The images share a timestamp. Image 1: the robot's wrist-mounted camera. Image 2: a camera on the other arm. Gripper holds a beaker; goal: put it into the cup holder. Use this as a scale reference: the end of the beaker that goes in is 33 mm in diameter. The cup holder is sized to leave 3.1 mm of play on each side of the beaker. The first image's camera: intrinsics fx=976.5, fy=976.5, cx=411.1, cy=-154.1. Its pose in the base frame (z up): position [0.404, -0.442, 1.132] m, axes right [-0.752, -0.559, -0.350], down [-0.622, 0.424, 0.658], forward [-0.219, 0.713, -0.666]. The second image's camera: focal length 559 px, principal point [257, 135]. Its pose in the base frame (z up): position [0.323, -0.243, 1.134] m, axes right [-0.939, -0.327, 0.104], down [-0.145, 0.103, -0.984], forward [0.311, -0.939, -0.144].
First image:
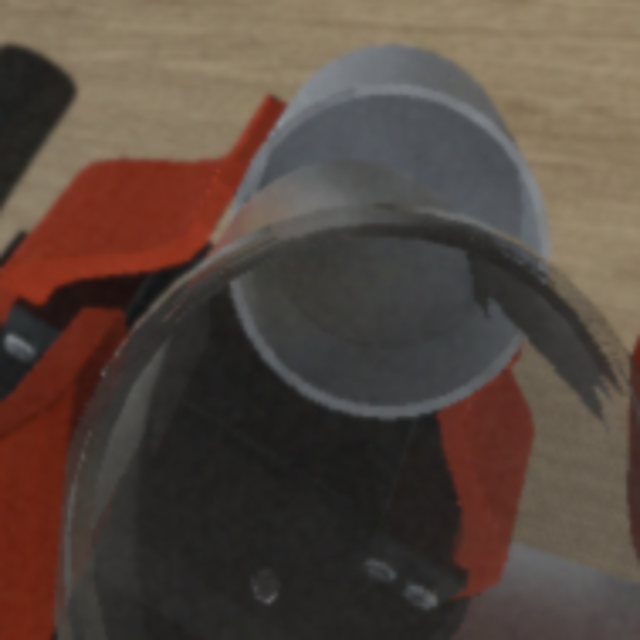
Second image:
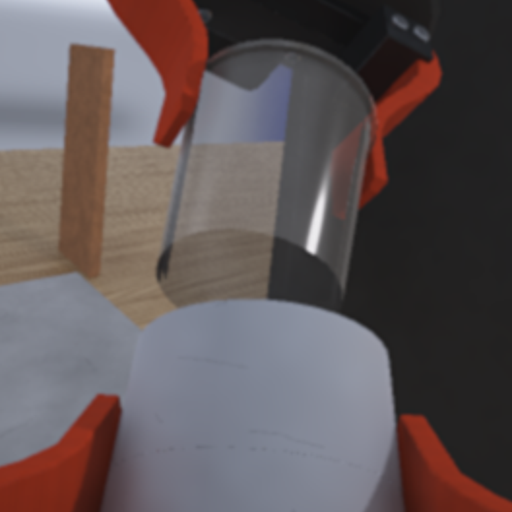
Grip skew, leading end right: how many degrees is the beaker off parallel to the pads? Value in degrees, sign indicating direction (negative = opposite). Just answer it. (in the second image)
-6
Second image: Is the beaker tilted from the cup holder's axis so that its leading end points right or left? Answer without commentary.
left
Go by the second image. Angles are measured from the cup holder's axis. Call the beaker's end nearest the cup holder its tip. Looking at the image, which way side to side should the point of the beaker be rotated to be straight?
Right
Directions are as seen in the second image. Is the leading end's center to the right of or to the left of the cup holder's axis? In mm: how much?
left, 3.2 mm
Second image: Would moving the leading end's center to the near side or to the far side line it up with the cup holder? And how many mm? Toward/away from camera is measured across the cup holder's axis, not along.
far side, 5.1 mm
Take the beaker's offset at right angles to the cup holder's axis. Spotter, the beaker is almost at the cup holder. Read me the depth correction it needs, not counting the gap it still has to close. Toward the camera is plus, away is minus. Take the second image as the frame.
-5.1 mm
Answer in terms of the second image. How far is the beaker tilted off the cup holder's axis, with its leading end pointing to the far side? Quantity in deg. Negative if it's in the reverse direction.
-3
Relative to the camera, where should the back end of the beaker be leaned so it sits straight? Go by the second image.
Toward the camera
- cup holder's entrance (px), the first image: [388, 248]
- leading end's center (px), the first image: [343, 301]
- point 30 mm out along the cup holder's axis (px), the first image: [385, 345]
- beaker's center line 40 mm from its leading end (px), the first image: [366, 489]
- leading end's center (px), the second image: [247, 289]
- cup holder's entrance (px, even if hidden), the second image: [261, 361]
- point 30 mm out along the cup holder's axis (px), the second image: [269, 217]
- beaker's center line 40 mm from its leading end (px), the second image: [275, 138]
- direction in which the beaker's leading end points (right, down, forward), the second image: [-0.15, 0.66, -0.74]
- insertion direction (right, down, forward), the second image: [-0.06, 0.71, -0.70]
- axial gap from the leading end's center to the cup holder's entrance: 10.3 mm
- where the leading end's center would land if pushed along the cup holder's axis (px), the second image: [243, 346]
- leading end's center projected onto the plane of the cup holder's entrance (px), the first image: [348, 271]
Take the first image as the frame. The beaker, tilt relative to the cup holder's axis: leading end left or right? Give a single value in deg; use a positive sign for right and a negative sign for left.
-6
